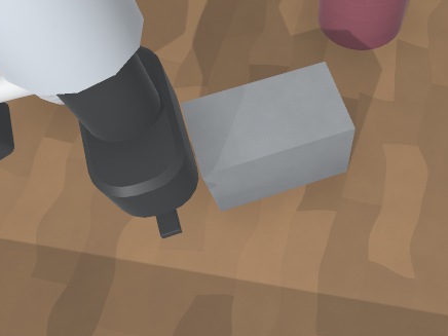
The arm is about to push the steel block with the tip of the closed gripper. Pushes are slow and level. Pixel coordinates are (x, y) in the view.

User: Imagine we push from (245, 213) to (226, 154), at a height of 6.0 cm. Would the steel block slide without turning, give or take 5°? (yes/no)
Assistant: no
